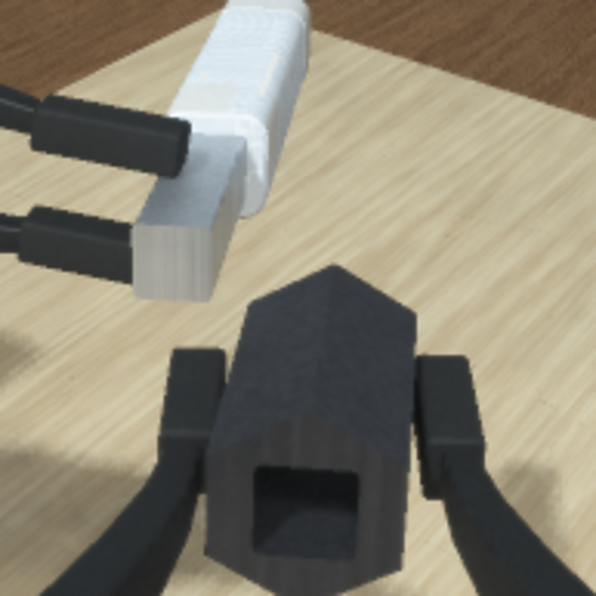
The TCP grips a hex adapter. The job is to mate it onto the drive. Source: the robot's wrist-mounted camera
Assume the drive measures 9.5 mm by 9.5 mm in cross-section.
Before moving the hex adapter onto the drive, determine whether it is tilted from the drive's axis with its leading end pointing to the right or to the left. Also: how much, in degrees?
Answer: 0 degrees

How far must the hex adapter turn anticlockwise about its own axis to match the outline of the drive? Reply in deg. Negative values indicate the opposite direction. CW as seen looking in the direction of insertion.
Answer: 1

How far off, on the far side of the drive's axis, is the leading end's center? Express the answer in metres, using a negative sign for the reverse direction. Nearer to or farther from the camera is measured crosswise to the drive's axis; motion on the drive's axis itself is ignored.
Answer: 0.0015

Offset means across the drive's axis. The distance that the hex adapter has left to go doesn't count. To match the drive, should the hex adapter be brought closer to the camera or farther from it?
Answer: Closer

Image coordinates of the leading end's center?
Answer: (331, 351)

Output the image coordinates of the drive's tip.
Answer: (171, 263)

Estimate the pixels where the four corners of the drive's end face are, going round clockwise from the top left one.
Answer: (131, 223), (211, 228), (211, 302), (132, 298)

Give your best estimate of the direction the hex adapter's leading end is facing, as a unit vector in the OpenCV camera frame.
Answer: [0.08, -0.36, 0.93]

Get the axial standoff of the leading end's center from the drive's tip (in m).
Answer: 0.0082 m

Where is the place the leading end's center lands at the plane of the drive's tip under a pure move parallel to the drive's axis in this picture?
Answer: (335, 321)
